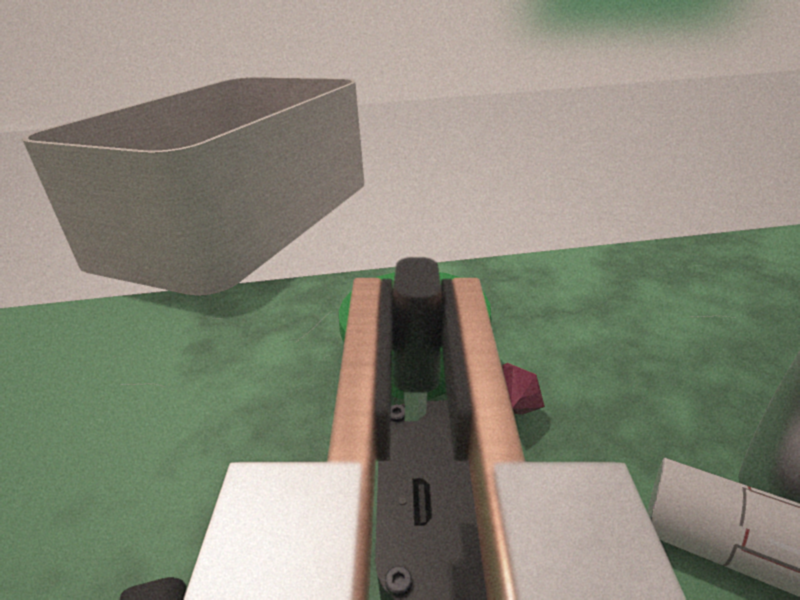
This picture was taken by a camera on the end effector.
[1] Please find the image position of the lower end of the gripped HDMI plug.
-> x=414, y=397
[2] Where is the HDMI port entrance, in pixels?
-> x=422, y=500
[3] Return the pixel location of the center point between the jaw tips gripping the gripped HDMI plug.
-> x=416, y=300
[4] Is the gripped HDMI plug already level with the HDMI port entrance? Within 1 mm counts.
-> no
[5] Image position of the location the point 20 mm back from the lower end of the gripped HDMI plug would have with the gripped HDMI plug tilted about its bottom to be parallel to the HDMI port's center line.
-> x=411, y=323
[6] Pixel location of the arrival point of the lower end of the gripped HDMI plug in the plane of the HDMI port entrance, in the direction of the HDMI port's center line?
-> x=419, y=501
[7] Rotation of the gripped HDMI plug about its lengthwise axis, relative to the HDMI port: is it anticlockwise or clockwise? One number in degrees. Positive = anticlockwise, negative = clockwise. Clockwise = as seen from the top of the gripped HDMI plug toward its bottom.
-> -1
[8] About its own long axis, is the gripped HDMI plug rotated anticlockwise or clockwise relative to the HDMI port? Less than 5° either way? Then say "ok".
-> ok
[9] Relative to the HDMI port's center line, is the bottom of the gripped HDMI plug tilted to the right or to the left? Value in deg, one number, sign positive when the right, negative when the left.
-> -3
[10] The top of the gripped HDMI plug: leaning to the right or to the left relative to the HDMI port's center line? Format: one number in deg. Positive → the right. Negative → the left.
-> 3
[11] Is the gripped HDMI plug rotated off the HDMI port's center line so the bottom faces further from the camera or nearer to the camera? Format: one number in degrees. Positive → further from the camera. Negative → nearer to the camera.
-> 1
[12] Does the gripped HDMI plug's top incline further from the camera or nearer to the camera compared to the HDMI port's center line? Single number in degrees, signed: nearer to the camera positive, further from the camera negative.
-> 1
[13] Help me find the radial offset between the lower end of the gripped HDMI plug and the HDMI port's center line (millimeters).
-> 0.7
